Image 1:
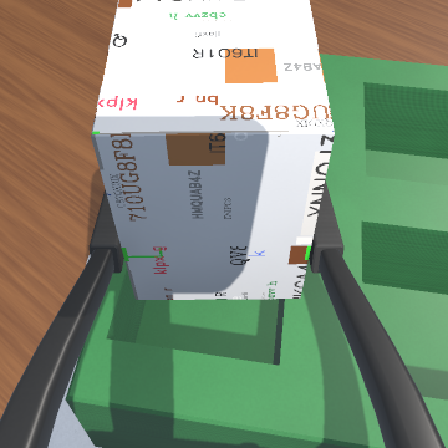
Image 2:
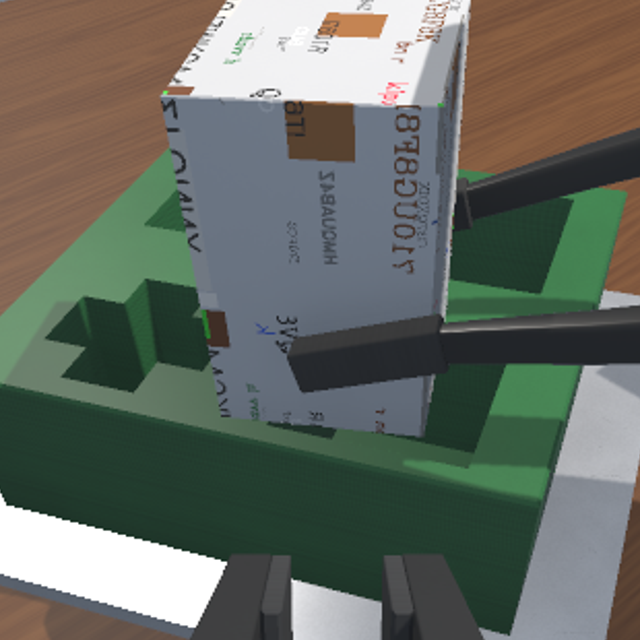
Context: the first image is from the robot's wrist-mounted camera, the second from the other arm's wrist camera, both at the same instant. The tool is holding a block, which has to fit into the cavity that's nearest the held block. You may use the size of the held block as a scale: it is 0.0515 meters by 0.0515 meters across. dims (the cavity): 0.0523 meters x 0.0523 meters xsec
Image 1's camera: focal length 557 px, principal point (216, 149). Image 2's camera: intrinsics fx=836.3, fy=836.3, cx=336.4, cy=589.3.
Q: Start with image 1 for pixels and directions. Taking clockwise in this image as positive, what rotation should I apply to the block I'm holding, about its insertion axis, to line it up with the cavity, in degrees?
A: +9°
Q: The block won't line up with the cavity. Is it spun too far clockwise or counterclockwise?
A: It's spun 9° too far counterclockwise.
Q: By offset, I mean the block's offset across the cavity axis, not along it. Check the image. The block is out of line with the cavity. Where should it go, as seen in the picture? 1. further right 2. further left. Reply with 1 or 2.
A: 2
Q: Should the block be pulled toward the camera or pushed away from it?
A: pulled
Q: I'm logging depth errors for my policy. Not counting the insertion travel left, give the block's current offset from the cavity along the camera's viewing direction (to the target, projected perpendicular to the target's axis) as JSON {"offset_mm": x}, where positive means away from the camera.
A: {"offset_mm": 15.6}
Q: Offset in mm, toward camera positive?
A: -15.6 mm
